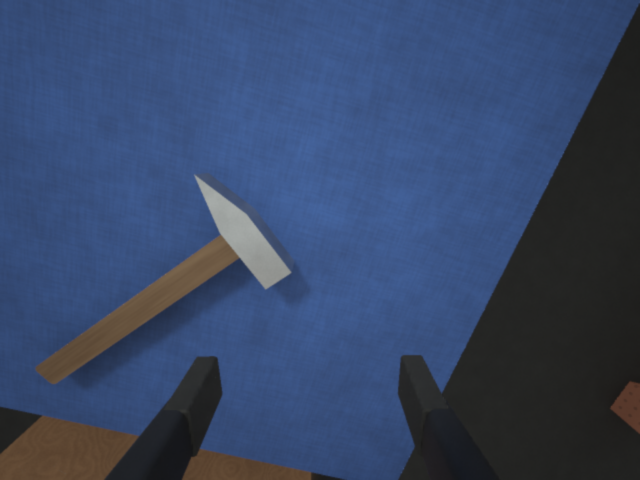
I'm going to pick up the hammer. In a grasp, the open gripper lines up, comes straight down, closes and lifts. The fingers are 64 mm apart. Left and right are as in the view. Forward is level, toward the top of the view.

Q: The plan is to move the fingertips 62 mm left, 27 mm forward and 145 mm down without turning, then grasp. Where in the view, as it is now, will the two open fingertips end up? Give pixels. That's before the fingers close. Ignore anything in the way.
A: (205, 219) and (281, 218)

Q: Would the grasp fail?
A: No
